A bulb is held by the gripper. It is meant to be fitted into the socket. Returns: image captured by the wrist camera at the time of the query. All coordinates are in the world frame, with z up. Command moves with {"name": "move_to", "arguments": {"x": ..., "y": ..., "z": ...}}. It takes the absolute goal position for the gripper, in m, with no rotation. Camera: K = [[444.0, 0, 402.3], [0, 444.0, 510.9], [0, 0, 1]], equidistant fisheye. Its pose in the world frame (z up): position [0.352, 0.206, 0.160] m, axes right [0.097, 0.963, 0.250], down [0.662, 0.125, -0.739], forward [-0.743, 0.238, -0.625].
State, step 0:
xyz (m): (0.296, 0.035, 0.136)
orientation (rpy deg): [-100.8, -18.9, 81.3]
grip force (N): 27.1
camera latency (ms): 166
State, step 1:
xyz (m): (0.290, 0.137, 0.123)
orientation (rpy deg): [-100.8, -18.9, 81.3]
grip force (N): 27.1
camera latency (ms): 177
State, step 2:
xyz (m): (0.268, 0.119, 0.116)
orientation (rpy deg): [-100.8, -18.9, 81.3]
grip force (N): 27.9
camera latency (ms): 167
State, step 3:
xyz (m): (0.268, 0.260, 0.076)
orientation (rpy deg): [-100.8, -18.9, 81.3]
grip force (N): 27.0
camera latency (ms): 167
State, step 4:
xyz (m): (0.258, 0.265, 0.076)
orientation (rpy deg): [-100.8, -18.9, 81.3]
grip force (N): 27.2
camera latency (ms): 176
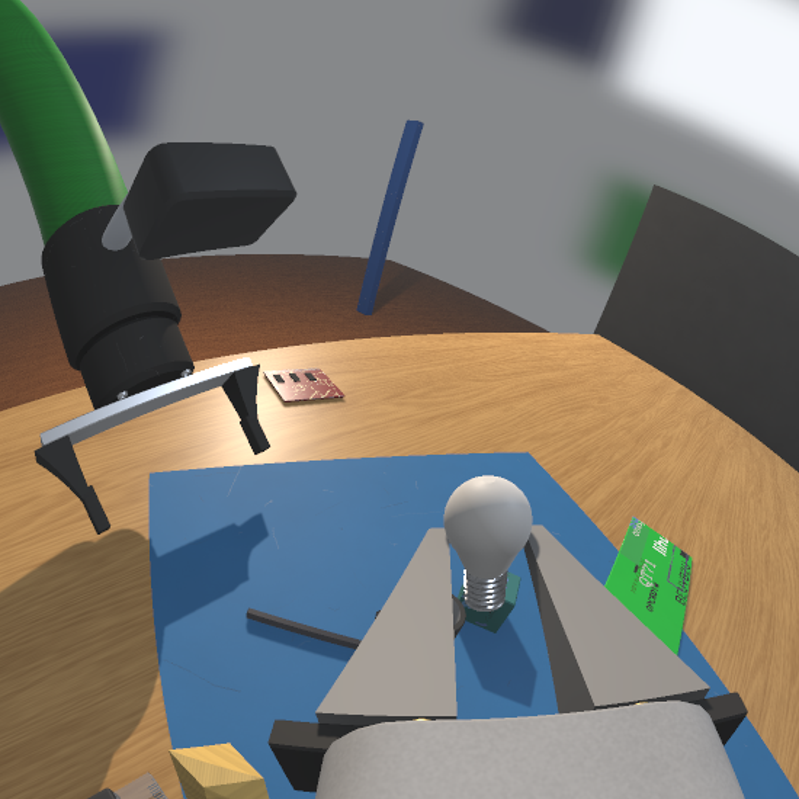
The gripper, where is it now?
(0.258, 0.265, 0.076)
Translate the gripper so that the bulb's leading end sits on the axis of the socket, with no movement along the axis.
{"name": "move_to", "arguments": {"x": 0.257, "y": 0.252, "z": 0.076}}
